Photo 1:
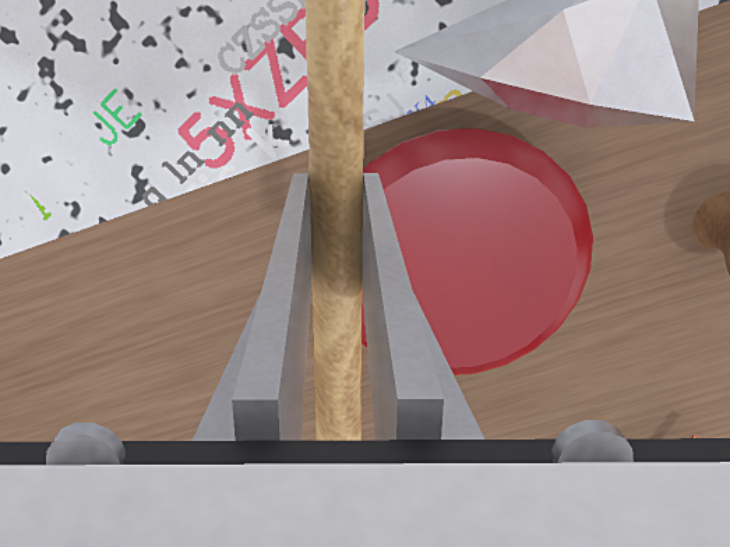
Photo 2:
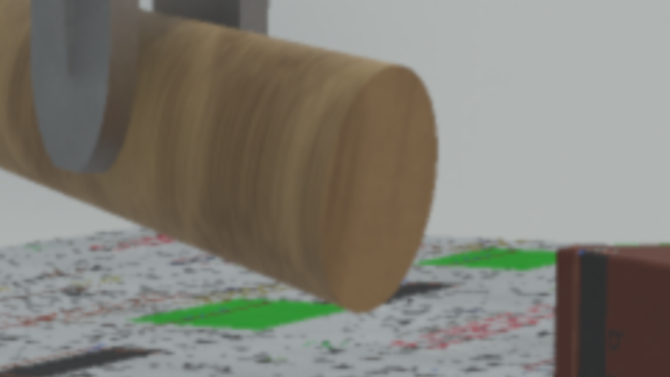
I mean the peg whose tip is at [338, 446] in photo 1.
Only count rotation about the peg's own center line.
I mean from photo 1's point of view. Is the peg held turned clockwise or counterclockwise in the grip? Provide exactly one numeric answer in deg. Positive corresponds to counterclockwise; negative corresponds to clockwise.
9

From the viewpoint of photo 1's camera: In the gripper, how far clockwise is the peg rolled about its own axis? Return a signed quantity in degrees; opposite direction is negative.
-9

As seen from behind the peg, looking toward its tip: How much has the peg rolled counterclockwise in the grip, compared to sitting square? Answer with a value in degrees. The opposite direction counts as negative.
9
